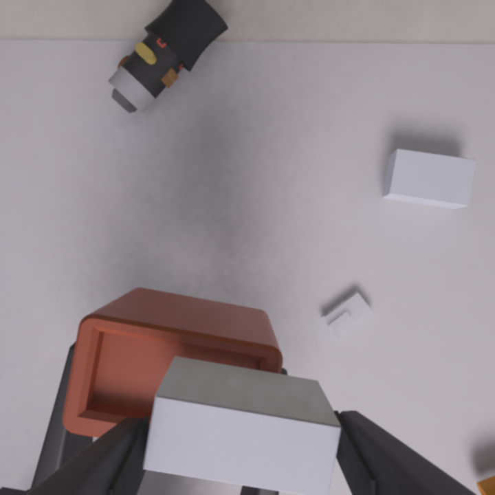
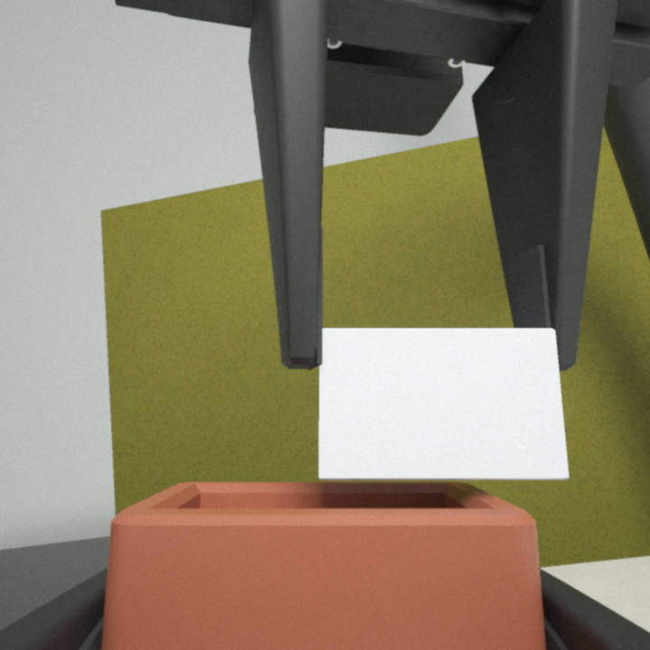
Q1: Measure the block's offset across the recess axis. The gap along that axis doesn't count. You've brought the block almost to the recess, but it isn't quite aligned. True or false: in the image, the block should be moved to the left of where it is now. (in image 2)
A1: True
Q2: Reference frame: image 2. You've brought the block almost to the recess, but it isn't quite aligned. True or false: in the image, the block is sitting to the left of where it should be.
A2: False
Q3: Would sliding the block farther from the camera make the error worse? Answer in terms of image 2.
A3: Yes
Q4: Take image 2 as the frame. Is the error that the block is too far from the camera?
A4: Yes
